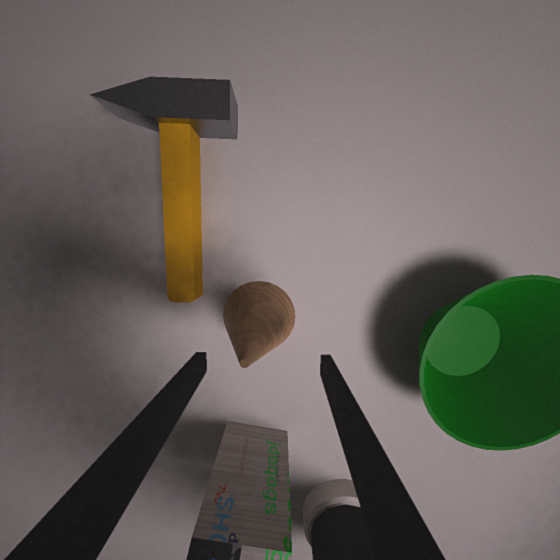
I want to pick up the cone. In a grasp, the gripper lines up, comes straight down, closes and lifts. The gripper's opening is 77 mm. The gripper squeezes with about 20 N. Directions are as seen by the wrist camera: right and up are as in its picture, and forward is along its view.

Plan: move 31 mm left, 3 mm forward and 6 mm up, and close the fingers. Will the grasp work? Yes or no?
Yes

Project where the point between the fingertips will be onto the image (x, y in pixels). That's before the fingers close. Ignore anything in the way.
[219, 352]

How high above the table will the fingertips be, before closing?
69 mm
